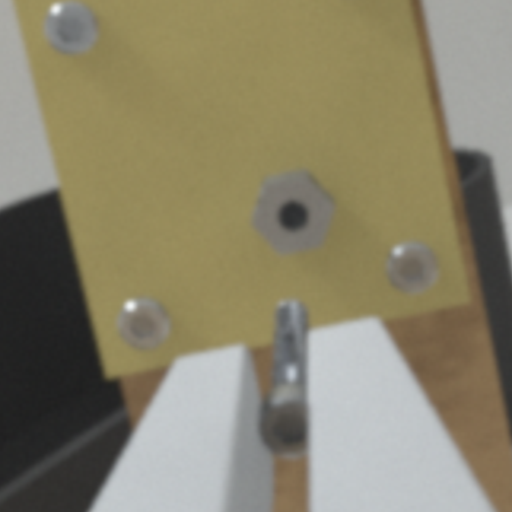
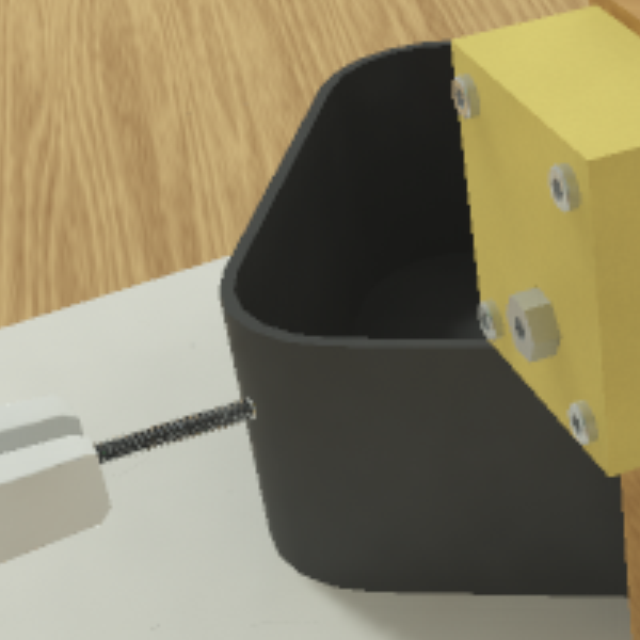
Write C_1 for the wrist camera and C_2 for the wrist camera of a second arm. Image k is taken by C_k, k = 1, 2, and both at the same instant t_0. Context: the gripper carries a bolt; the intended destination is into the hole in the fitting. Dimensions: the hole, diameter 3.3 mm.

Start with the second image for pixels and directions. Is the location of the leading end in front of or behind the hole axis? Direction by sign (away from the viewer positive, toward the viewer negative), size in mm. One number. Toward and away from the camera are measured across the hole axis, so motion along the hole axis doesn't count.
0
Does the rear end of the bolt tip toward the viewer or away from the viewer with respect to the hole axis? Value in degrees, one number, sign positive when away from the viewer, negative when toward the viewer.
0
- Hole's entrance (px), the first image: [293, 216]
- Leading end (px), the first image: [291, 315]
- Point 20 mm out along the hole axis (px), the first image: [292, 266]
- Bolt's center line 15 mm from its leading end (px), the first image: [291, 373]
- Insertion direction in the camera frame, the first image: [-0.02, -0.21, 0.98]
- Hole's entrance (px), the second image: [519, 329]
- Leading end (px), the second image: [252, 407]
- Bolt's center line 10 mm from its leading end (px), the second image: [173, 431]
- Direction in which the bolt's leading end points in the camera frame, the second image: [0.89, -0.31, 0.33]
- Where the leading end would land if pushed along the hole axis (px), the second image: [519, 328]
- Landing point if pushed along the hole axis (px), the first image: [292, 215]
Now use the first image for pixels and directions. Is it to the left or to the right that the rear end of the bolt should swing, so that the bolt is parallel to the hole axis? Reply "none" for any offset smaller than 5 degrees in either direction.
none
